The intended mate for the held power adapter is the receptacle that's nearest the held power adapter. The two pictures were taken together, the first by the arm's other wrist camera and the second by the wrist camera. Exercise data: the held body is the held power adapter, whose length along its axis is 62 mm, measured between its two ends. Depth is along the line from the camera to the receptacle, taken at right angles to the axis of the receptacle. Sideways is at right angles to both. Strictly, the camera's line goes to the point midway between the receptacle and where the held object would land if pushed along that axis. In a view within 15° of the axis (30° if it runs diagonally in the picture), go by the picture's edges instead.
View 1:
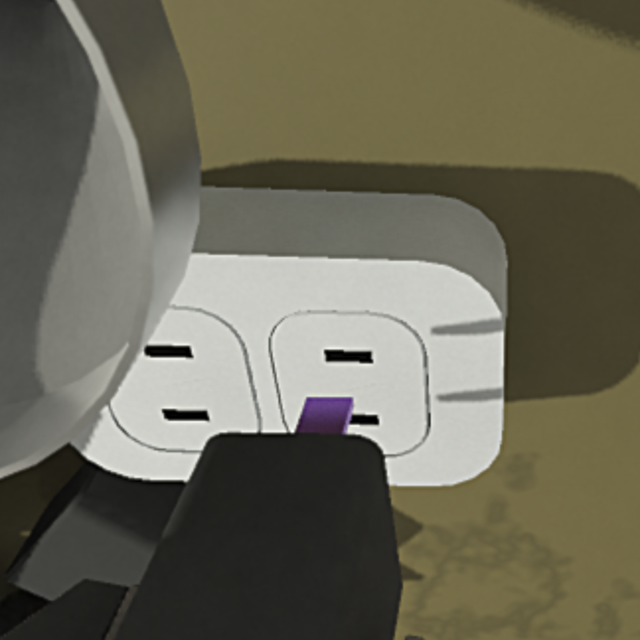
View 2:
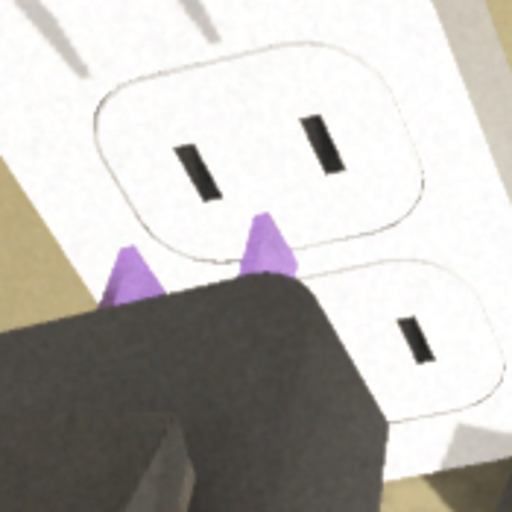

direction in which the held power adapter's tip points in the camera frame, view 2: [0.00, -0.61, 0.79]
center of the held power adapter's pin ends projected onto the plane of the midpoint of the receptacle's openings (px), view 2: [237, 162]
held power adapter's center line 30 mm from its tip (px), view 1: [284, 613]
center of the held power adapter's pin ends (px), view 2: [210, 252]
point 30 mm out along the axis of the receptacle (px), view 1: [312, 539]
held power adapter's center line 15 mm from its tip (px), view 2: [172, 383]
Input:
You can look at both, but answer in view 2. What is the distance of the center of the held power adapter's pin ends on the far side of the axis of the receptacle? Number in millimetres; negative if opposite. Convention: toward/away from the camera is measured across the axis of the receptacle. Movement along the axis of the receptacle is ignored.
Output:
1.1
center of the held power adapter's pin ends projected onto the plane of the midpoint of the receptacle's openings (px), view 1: [352, 377]
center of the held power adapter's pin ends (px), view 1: [337, 433]
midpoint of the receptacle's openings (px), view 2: [260, 159]
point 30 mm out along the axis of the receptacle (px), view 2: [191, 401]
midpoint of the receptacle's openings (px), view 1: [352, 388]
